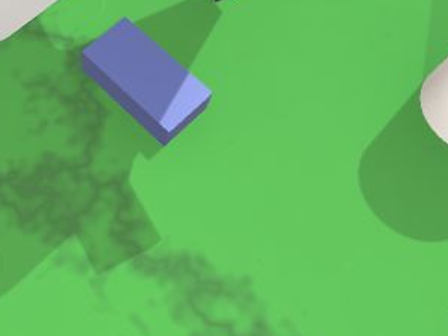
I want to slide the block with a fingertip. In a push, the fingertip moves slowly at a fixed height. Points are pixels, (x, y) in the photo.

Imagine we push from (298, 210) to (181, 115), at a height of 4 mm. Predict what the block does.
It slides along with almost no turn.
